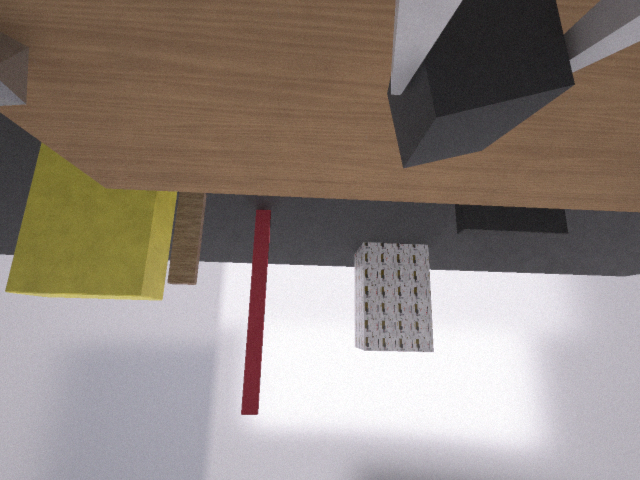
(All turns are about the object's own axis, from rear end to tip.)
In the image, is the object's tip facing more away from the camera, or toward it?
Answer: away
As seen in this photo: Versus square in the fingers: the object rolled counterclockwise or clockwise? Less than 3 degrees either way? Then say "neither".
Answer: counterclockwise
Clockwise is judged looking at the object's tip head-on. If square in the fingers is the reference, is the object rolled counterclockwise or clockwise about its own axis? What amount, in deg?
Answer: clockwise, 12 degrees
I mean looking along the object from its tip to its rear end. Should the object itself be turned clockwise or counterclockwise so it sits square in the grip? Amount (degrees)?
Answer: counterclockwise, 12 degrees
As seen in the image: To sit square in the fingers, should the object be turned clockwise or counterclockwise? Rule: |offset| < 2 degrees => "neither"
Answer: clockwise
